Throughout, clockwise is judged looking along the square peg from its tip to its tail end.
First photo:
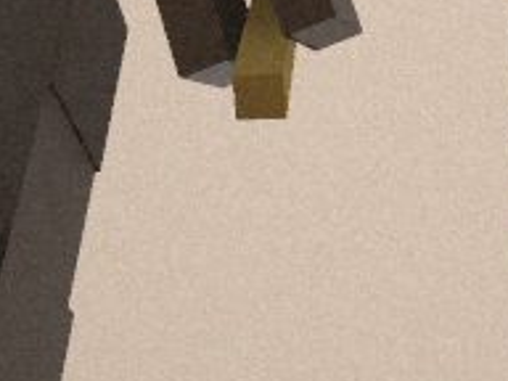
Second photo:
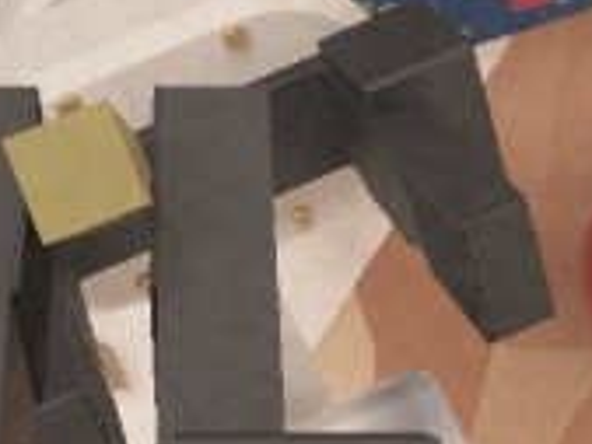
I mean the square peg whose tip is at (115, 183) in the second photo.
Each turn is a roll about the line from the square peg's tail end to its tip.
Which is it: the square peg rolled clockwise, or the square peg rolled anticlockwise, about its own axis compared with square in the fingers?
Clockwise
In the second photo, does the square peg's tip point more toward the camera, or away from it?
Away
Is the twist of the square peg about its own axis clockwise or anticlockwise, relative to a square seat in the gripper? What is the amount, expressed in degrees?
22° clockwise
